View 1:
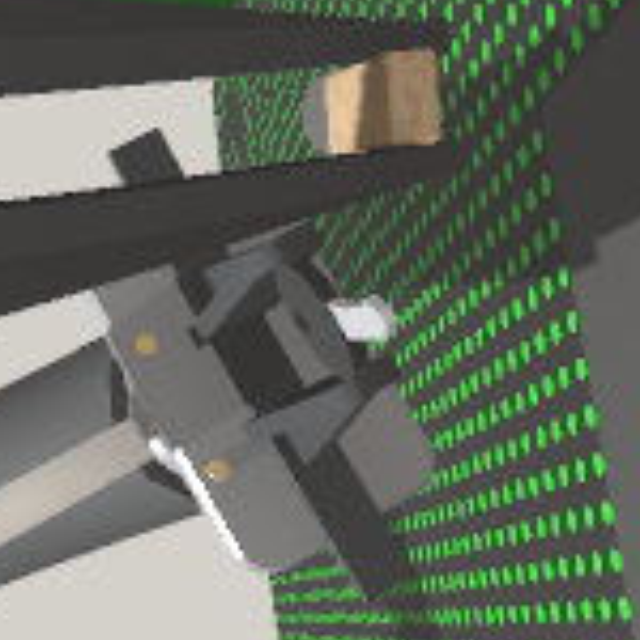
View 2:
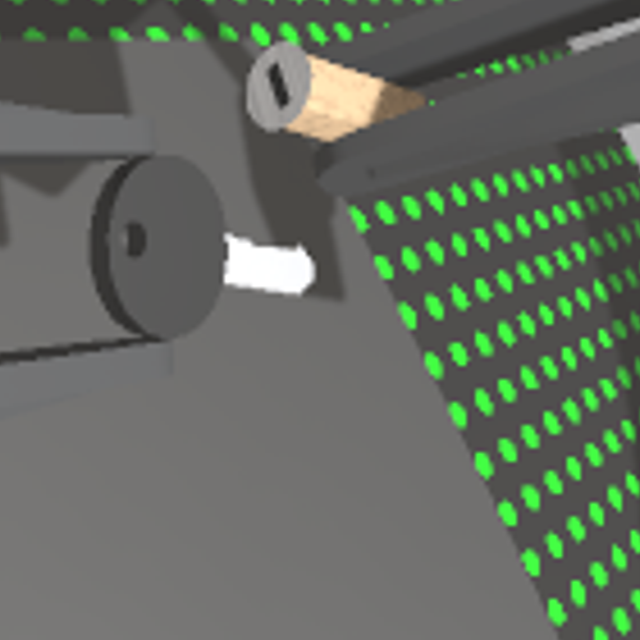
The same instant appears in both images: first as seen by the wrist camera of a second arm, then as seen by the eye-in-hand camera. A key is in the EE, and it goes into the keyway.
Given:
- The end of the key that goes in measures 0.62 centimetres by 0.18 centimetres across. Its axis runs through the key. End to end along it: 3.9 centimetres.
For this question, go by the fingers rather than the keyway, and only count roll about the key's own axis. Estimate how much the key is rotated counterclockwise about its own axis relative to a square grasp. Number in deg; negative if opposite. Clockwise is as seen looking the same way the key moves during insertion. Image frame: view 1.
-2

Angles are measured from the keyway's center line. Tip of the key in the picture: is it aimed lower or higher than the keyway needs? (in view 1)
higher

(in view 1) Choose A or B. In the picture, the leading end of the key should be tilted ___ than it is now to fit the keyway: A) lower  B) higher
A

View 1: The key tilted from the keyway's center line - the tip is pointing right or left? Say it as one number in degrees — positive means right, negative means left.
+6

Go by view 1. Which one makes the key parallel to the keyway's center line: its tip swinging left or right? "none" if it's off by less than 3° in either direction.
Left

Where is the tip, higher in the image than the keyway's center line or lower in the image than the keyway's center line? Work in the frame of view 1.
Lower

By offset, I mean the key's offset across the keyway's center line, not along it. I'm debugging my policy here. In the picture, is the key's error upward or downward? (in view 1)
Downward

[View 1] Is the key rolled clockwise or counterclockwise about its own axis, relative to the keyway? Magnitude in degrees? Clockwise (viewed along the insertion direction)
Clockwise, 26°
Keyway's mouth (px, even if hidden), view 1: [348, 114]
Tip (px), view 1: [387, 316]
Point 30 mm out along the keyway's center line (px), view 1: [303, 127]
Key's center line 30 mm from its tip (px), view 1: [318, 317]
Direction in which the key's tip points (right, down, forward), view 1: [0.34, -0.25, -0.91]
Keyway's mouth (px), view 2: [278, 85]
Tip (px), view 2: [307, 271]
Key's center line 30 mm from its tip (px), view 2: [153, 245]
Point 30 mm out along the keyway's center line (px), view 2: [108, 32]
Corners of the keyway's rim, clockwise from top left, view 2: [266, 70], [277, 61], [291, 101], [279, 111]
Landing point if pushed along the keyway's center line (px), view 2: [311, 272]
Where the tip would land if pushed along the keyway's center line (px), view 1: [389, 316]

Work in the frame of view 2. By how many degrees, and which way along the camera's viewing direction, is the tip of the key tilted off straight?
8° away from the camera

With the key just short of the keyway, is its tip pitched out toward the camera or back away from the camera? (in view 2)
Back away from the camera
